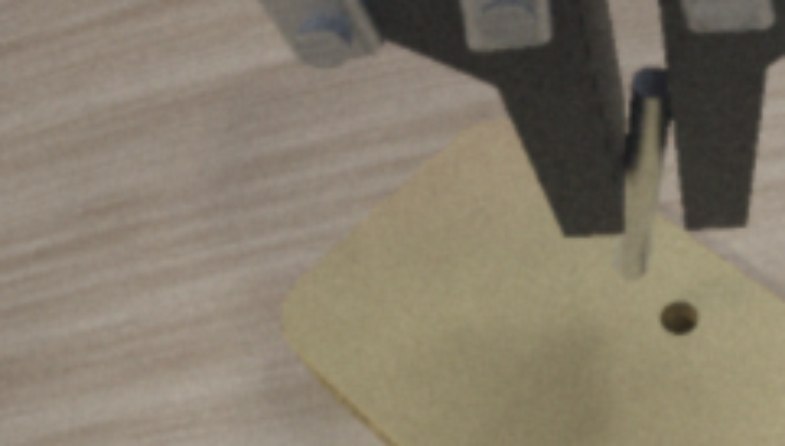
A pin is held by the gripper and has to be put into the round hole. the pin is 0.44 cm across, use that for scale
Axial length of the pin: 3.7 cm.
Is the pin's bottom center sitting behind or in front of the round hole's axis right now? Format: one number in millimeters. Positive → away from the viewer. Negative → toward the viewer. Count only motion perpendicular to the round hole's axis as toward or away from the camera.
2
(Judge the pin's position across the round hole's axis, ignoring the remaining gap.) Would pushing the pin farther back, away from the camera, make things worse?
Yes
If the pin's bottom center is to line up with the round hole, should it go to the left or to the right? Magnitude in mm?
right, 6 mm
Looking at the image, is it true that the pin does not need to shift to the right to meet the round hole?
No
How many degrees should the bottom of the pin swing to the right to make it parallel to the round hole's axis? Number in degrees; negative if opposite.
6
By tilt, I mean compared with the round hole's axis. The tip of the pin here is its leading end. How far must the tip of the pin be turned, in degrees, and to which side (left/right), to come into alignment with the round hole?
6 degrees, right
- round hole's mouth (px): [679, 317]
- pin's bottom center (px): [630, 274]
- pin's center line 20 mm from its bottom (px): [641, 182]
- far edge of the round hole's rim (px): [678, 300]
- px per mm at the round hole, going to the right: 7.4
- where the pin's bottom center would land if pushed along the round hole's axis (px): [633, 309]
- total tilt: 6°
